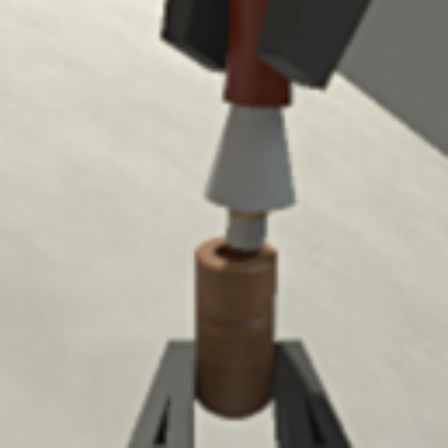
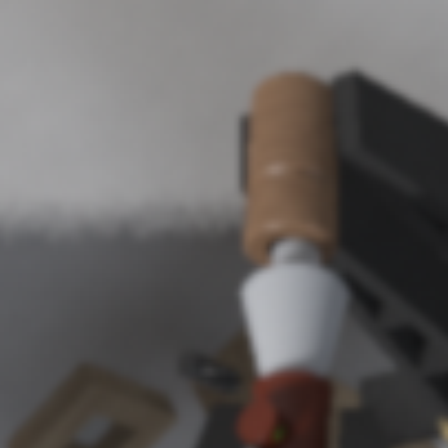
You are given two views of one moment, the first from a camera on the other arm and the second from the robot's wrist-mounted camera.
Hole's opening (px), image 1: [236, 251]
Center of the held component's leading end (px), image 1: [245, 242]
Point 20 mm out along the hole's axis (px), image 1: [238, 102]
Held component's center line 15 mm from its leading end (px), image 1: [254, 130]
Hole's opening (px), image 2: [290, 250]
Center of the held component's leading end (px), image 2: [296, 252]
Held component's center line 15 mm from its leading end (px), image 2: [293, 362]
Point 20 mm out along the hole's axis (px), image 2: [286, 406]
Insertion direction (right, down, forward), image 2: [0.03, -0.86, 0.51]
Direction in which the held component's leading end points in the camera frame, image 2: [0.03, -0.80, 0.59]
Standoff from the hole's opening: 1.0 mm
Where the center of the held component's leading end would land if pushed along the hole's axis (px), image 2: [296, 245]
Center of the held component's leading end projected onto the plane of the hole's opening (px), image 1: [245, 249]
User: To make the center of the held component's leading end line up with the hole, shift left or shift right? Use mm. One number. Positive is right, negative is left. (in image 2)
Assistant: -0.7
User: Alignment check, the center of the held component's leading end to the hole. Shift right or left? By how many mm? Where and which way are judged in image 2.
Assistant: 0.7 mm left
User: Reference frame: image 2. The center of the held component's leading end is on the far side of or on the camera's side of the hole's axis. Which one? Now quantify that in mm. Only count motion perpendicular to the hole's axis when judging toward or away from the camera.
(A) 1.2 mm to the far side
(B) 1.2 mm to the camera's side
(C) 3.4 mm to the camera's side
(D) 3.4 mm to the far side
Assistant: B
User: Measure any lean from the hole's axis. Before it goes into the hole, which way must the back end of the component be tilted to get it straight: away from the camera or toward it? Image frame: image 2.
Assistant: The back end must be tilted 6° away from the camera.
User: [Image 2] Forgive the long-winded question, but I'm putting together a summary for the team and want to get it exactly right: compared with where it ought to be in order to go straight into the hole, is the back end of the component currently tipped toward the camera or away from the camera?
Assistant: Toward
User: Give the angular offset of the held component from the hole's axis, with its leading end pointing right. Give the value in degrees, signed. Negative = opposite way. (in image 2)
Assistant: 0
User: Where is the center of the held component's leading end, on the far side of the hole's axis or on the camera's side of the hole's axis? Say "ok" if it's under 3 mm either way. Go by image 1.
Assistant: ok
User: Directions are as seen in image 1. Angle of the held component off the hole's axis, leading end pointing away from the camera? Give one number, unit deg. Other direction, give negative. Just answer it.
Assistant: -5
